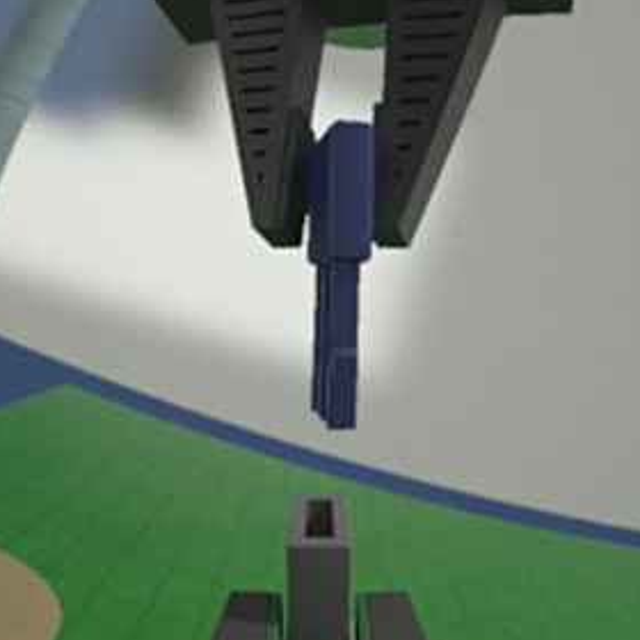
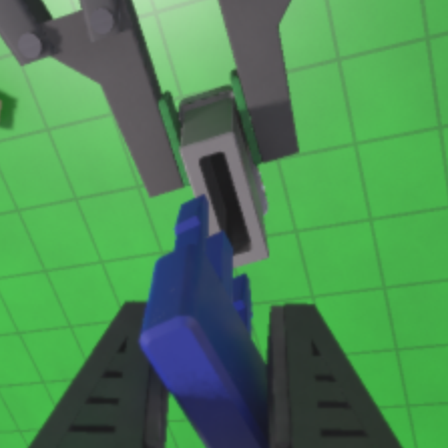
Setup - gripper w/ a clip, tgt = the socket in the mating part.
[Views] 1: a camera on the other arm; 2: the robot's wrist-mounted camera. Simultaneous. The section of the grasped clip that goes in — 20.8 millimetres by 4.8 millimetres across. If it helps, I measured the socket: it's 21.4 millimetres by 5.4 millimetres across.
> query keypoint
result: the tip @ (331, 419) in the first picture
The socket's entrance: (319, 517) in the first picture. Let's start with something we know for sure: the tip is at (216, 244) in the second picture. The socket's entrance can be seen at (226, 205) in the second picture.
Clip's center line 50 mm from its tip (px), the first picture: (339, 143)
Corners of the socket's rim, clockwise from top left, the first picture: (305, 499), (332, 499), (335, 538), (303, 538)
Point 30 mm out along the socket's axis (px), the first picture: (319, 359)
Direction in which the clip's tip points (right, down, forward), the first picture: [-0.03, 1.00, -0.09]
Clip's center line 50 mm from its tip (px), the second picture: (209, 397)
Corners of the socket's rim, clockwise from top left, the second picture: (197, 158), (223, 150), (253, 250), (228, 257)
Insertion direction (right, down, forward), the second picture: [-0.01, -0.55, 0.83]
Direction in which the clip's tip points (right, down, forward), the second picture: [0.02, -0.56, 0.82]
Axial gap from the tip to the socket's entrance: 19.1 mm
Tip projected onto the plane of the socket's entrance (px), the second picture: (215, 208)
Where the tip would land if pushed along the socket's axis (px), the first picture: (331, 518)
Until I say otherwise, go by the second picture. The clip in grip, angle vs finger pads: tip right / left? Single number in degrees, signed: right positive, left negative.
0
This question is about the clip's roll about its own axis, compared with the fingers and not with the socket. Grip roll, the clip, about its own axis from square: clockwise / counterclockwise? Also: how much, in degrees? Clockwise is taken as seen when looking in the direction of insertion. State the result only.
Counterclockwise, 27°
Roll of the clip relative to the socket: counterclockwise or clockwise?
Counterclockwise
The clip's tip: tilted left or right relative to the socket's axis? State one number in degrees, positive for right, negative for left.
1
